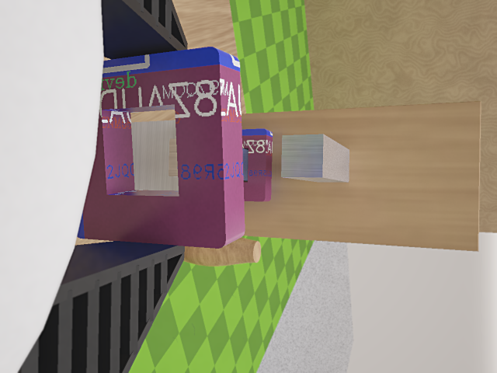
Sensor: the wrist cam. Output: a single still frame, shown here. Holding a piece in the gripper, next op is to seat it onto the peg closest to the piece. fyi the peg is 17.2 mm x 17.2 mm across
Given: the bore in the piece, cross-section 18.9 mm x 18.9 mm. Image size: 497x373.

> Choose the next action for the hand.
Swing the piece's rear end 7 degrees toward the top of the picture, pivoting on its leading end. Move the piece 8.1 mm toward the top of the picture and 8.8 mm nearer to the camera. Then guide it straight on.
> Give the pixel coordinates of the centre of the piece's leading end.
(165, 150)
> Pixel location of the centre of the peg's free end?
(301, 156)
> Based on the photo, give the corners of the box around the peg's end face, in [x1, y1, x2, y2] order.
[281, 134, 323, 177]
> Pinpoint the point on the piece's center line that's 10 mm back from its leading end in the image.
(139, 151)
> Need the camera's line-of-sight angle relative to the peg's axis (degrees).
17 degrees
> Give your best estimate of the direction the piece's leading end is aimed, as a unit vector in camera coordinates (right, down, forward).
[0.38, -0.10, 0.92]
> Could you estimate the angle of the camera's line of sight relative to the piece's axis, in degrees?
34 degrees
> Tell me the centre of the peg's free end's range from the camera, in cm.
17.3 cm
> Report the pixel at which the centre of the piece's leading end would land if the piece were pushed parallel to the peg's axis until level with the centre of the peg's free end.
(276, 170)
